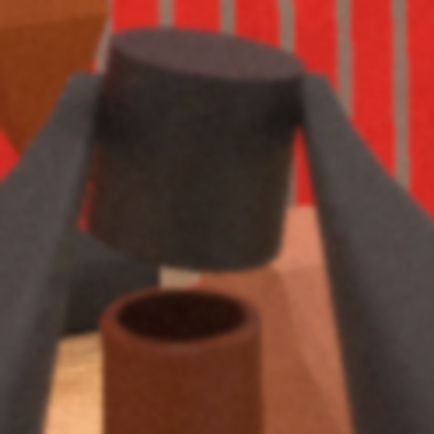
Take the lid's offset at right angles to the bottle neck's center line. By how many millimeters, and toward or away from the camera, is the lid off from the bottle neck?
2.1 mm toward the camera.

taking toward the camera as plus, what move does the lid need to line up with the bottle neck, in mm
-2.1 mm

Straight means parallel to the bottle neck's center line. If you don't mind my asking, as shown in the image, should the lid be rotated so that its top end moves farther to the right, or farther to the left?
Its top end should move 8° farther to the left.

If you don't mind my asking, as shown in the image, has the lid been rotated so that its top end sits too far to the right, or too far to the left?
Its top end sits 8° too far to the right.

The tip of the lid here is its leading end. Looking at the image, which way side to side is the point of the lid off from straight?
Left
